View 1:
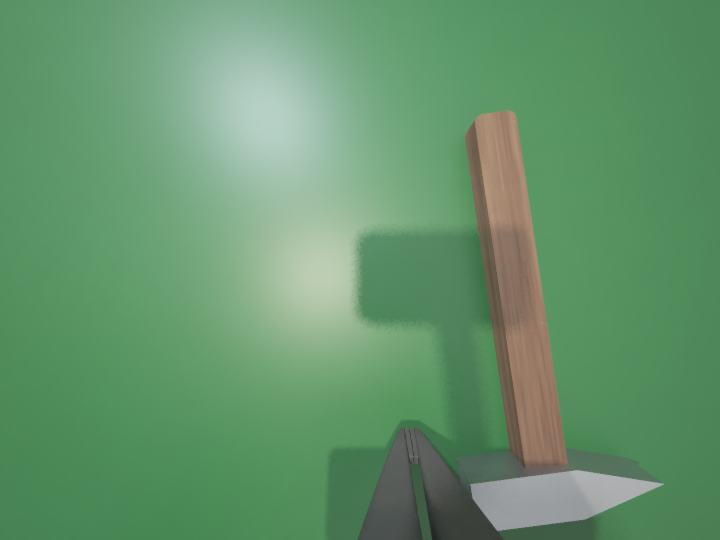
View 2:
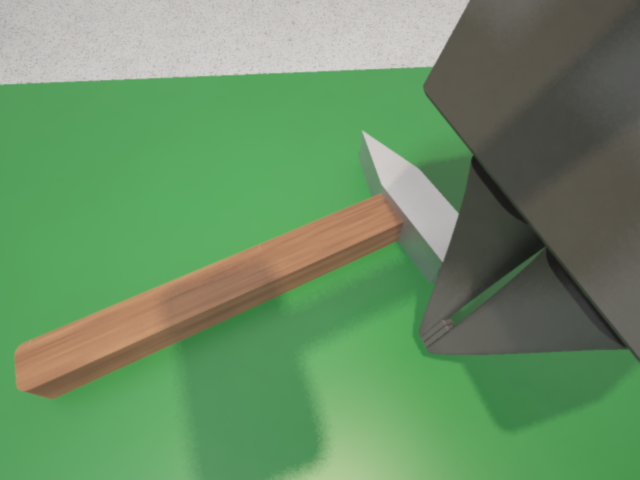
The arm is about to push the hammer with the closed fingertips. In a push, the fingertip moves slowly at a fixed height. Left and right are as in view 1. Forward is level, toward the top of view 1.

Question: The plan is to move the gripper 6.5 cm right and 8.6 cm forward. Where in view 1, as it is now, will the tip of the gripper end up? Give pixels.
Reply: (547, 245)

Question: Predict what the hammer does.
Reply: It slides, and turns clockwise by about 20° (seen from above).
